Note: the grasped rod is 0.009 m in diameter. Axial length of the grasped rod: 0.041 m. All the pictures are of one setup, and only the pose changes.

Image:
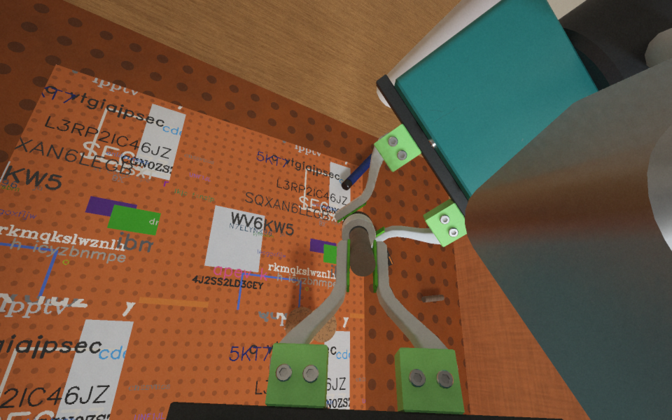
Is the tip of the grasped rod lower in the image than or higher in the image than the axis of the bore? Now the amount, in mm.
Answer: 0 mm

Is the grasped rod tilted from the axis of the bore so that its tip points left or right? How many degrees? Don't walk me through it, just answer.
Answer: 0.0°

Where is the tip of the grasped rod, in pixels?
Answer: [358, 236]

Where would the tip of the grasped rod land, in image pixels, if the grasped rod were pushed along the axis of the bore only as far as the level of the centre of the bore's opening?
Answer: [358, 235]

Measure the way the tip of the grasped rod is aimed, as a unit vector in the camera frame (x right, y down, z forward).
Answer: [0.04, -0.16, 0.99]

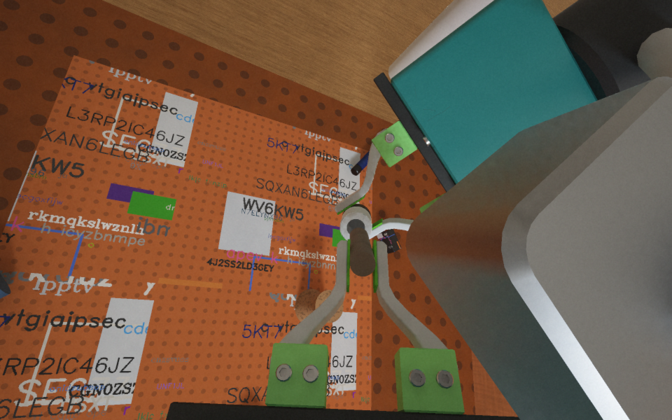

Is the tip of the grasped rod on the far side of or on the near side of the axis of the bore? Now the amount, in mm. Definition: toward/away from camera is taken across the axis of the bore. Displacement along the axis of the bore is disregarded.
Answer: Far side, 1 mm

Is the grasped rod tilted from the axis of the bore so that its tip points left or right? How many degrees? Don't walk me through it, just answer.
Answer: Left, 2.5°

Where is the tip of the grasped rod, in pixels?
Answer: [358, 236]

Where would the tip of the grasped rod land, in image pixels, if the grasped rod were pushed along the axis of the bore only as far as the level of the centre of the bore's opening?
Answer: [359, 229]

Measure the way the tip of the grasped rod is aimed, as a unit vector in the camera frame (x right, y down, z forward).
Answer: [0.04, -0.16, 0.99]

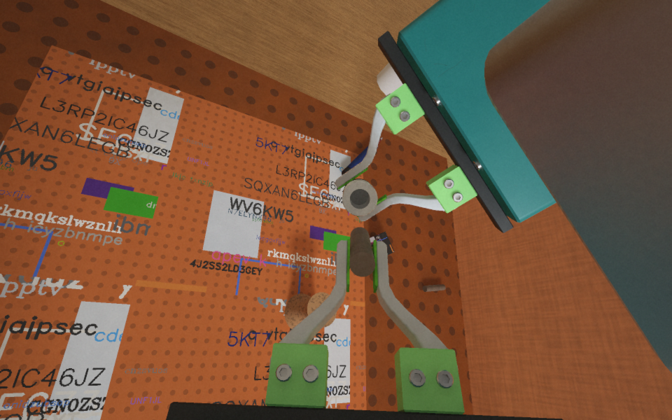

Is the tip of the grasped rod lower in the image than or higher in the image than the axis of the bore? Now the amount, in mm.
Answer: Lower, 18 mm

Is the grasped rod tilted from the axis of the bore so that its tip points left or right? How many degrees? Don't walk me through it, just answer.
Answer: Right, 0.7°

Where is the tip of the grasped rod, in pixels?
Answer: [359, 236]

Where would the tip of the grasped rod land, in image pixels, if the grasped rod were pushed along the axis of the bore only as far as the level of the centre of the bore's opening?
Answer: [359, 235]

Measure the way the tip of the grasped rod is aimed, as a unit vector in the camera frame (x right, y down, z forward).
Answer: [0.05, -0.17, 0.99]

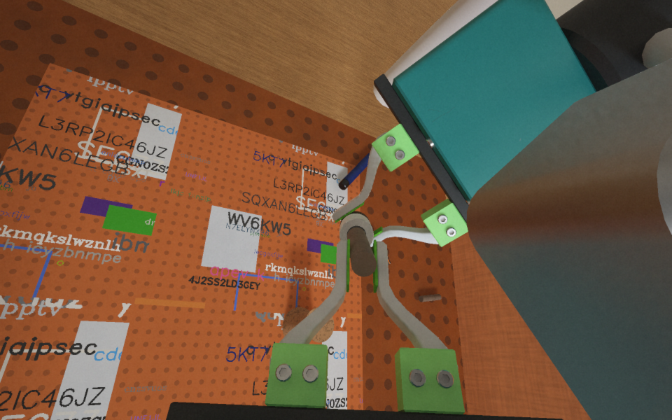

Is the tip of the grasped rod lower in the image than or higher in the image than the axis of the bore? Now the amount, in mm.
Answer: 0 mm

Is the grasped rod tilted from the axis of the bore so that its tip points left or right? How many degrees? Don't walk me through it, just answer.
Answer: Left, 1.7°

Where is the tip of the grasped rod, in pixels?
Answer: [356, 236]

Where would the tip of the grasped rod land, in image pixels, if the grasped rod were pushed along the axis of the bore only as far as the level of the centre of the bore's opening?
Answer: [356, 235]

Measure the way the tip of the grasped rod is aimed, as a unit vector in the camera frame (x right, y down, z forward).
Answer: [0.00, -0.16, 0.99]

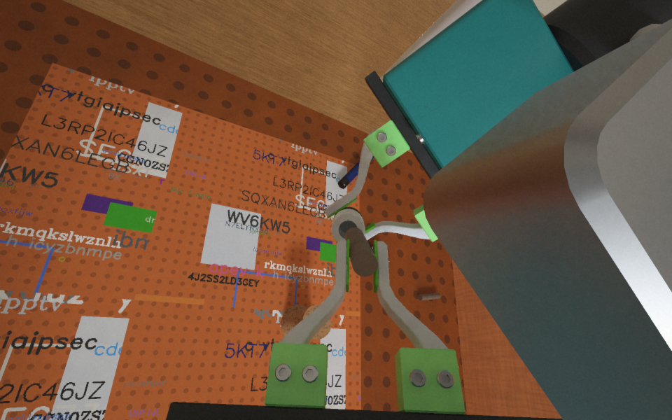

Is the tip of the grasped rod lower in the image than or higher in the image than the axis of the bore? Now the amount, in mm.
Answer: Lower, 2 mm

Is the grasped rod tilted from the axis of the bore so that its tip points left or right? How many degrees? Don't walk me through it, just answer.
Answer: Left, 4.2°

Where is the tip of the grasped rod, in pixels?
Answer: [354, 236]

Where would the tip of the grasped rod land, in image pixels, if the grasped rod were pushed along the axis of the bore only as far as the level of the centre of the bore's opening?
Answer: [354, 234]

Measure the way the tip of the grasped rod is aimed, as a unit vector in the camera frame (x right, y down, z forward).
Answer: [-0.04, -0.16, 0.99]

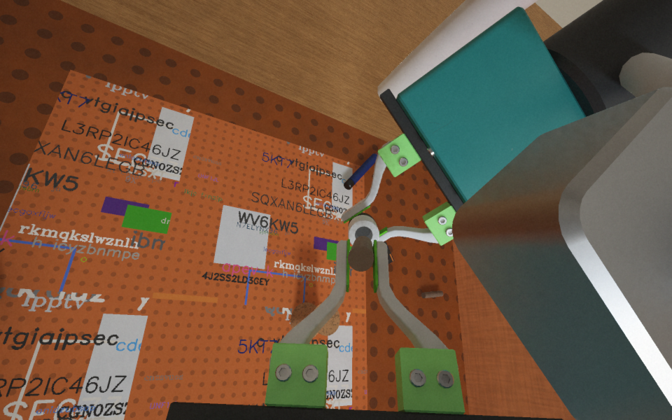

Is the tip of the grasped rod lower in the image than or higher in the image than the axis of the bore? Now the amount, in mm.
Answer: 0 mm

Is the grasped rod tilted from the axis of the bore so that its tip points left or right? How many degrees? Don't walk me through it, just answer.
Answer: Right, 3.8°

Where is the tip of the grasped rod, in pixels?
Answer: [362, 245]

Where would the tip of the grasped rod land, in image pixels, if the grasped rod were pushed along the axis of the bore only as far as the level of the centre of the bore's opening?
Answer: [361, 235]

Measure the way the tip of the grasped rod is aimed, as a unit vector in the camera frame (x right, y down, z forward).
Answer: [0.10, -0.01, 0.99]

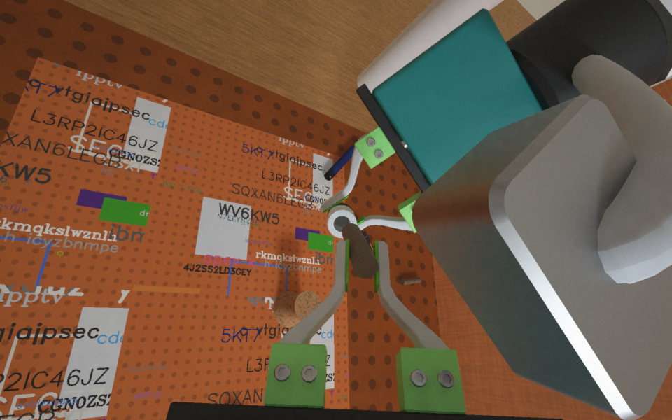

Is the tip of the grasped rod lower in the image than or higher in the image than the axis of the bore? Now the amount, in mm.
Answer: Higher, 3 mm

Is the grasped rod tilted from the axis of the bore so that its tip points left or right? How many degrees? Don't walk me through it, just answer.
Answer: Left, 3.6°

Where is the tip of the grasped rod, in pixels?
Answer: [351, 232]

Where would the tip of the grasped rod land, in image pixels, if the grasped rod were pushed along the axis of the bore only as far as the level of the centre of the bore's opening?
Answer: [347, 219]

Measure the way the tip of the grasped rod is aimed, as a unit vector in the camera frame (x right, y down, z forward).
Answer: [-0.08, -0.23, 0.97]

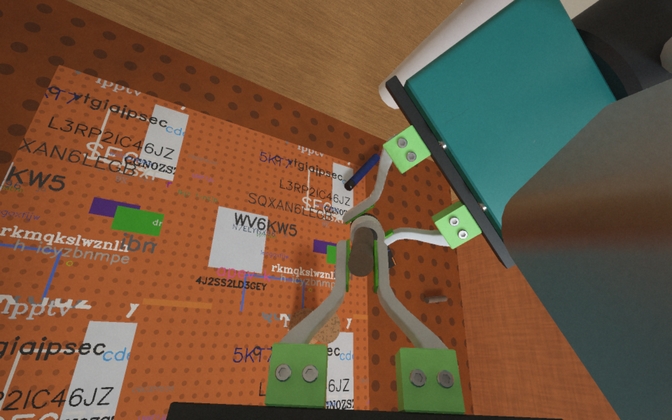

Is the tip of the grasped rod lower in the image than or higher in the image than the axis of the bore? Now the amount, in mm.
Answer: Higher, 1 mm

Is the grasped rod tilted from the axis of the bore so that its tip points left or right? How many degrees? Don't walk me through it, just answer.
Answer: Right, 4.3°

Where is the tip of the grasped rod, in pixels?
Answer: [363, 235]

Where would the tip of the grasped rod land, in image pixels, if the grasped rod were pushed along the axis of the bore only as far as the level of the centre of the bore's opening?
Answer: [363, 235]

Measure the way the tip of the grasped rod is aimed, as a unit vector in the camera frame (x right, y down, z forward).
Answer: [0.11, -0.17, 0.98]
